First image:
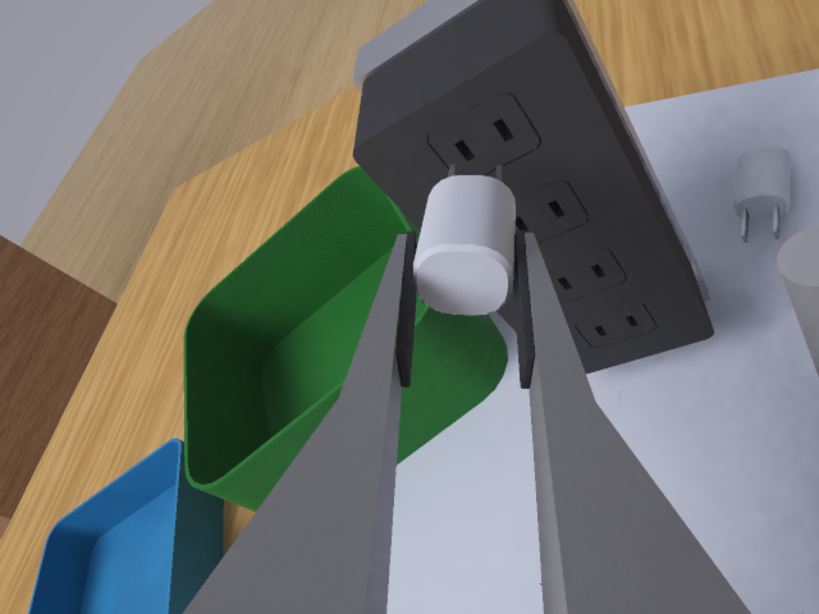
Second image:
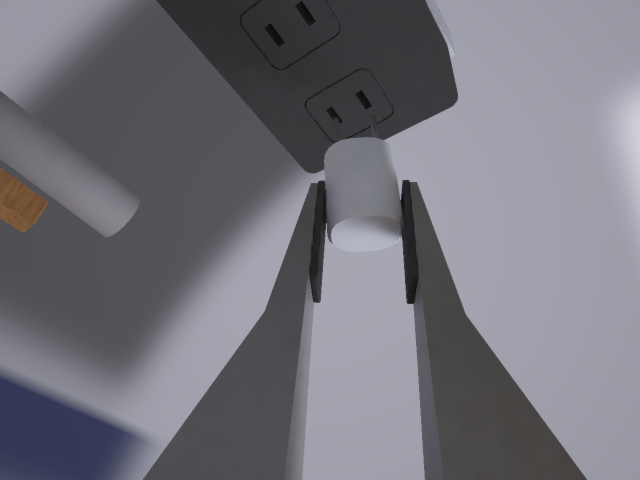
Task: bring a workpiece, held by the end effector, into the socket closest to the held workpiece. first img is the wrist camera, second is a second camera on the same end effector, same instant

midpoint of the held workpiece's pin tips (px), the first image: (475, 174)
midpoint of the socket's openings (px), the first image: (484, 140)
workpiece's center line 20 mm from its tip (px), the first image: (470, 215)
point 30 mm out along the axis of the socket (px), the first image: (489, 213)
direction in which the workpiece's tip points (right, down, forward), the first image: [0.15, -0.68, 0.72]
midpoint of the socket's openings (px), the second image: (348, 108)
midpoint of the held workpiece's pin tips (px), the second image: (355, 122)
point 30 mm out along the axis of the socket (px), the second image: (344, 158)
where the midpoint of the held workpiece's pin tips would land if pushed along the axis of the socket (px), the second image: (356, 103)
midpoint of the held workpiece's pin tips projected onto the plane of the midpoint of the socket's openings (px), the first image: (474, 146)
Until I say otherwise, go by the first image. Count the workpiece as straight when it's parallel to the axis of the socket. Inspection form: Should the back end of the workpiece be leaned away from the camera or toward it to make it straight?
The back end should be leaned 10° away from the camera.
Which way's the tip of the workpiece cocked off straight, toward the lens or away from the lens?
Away
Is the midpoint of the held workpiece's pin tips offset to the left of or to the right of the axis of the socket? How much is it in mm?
2.9 mm left
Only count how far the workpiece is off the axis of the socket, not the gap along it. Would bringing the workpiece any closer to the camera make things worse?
No
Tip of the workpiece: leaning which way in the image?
Right
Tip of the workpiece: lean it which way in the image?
Left
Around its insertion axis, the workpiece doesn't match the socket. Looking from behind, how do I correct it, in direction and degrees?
Counter-clockwise by 31°
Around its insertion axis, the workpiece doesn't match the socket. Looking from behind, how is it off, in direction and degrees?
Clockwise by 31°
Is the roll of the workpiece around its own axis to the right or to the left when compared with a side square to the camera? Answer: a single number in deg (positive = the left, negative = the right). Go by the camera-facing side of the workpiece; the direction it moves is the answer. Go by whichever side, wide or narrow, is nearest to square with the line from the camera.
5
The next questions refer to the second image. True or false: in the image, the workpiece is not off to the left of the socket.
True
